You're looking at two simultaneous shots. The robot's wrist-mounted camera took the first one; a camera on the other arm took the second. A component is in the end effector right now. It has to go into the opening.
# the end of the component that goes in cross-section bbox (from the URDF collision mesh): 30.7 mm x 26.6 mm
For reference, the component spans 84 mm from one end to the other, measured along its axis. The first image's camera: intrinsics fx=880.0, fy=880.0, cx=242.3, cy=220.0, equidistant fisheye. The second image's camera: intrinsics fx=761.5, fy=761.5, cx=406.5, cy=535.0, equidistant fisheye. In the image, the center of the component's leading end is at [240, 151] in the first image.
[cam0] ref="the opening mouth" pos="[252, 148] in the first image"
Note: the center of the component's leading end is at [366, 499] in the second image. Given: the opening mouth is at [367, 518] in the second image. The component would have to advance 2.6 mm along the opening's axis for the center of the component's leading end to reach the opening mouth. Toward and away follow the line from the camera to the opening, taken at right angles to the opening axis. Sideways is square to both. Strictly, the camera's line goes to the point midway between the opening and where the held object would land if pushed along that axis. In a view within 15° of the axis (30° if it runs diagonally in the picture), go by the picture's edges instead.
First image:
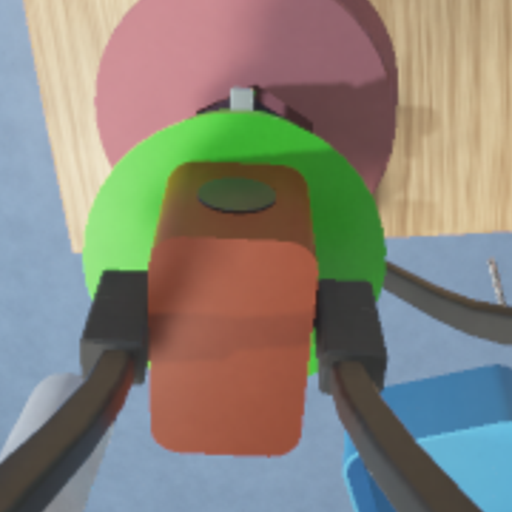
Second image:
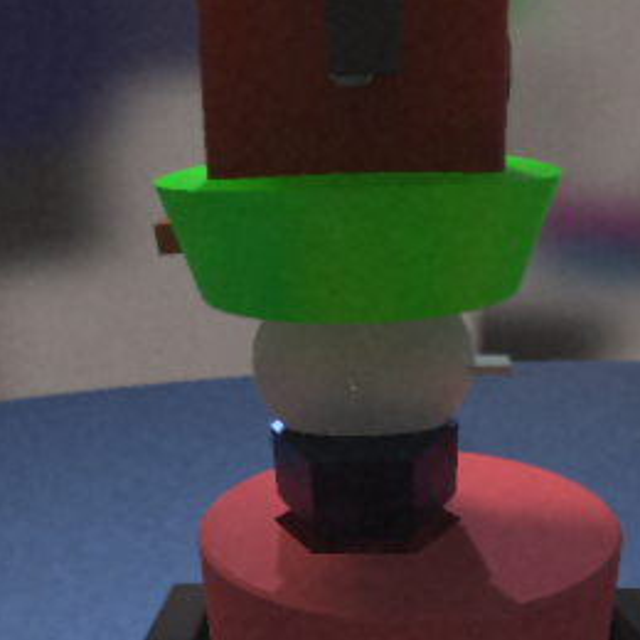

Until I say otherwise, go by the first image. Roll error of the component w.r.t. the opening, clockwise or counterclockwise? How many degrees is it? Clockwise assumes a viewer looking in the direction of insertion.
0 deg
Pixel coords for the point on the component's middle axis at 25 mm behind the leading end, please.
[237, 194]
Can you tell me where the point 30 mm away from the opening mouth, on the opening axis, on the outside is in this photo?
[227, 197]
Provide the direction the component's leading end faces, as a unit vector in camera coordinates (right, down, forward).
[0.02, -0.44, 0.90]
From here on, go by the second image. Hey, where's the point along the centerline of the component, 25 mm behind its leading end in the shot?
[362, 362]
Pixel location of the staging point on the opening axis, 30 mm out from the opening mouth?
[365, 343]
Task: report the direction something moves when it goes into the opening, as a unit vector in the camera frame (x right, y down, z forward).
[-0.01, 0.91, 0.41]
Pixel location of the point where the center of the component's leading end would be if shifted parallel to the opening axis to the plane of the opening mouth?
[367, 513]
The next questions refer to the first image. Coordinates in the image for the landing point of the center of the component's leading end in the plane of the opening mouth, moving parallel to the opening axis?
[242, 147]
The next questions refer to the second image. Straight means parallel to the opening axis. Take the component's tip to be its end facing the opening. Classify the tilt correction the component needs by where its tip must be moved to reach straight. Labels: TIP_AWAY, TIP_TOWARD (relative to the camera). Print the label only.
TIP_TOWARD
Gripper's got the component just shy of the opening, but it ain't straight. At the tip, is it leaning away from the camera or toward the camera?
Away
